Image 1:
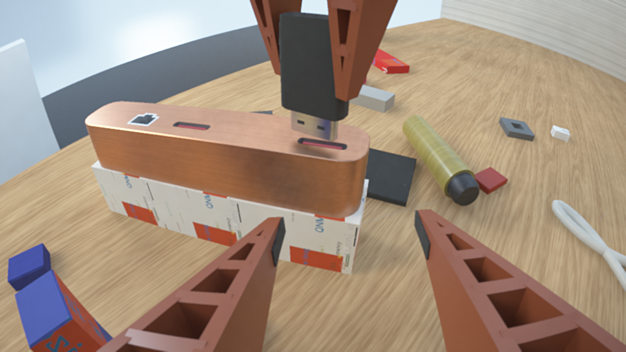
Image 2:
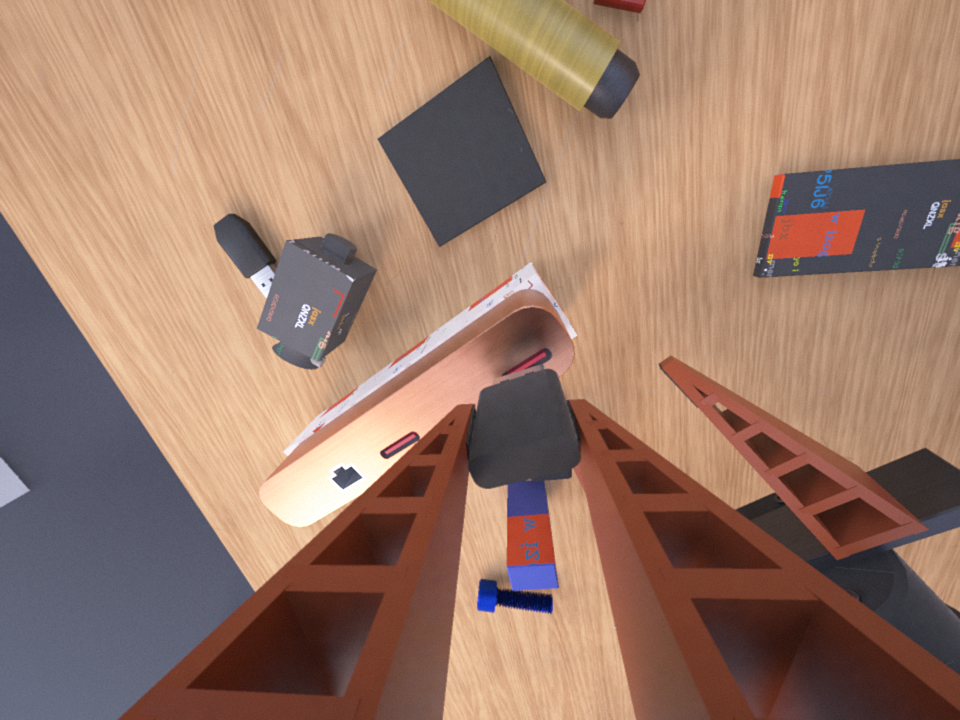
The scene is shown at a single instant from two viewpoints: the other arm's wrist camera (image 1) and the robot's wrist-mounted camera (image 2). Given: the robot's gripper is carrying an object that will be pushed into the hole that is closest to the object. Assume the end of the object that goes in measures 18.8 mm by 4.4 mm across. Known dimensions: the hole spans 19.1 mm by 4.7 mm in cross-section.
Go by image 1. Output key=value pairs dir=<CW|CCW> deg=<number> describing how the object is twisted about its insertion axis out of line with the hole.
dir=CW deg=15

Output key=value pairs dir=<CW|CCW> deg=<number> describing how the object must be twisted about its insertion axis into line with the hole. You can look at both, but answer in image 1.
dir=CCW deg=15

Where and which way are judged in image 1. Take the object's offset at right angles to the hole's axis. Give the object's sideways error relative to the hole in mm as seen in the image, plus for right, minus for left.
-3.3 mm

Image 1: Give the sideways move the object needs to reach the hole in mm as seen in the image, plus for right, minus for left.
+3.3 mm

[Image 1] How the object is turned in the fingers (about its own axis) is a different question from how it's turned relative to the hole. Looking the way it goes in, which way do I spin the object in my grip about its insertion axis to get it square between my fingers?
Clockwise

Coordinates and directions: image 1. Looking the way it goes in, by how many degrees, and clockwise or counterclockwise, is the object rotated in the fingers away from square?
It's rotated 16° counterclockwise away from square.

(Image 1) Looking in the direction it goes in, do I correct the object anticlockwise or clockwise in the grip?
clockwise
